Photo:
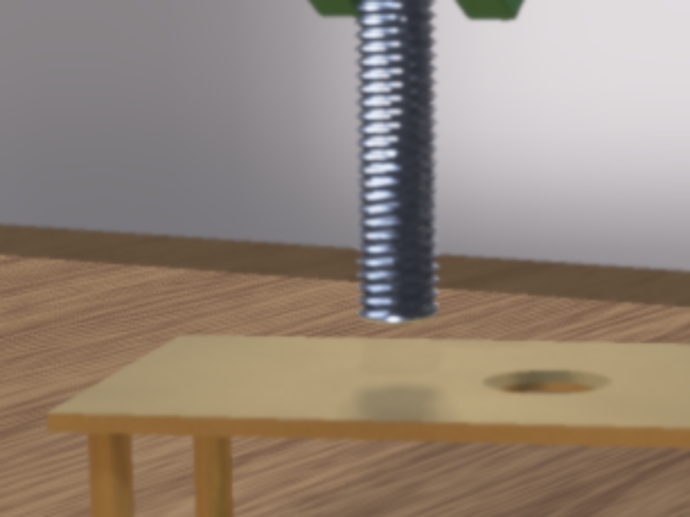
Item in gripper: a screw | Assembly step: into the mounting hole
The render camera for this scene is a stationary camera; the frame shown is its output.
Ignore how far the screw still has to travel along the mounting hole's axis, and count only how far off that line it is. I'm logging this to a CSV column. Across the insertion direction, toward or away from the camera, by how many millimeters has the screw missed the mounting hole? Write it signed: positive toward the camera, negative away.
-5

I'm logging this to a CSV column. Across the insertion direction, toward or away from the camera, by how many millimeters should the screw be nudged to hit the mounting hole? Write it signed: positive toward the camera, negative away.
5

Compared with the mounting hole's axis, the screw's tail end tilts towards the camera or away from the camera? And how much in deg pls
towards, 3.8°

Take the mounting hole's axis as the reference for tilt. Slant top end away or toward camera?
away
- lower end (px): (398,316)
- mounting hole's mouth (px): (547,381)
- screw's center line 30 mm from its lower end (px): (396,69)
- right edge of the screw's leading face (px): (437,316)
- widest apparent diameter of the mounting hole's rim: 97 px
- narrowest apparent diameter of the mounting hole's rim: 18 px
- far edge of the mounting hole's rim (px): (545,373)
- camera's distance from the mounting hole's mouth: 30.7 cm
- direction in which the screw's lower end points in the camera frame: [0.00, 0.98, 0.22]
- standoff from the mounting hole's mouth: 7 mm
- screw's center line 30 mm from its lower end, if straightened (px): (394,67)
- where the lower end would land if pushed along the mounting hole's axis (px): (399,375)
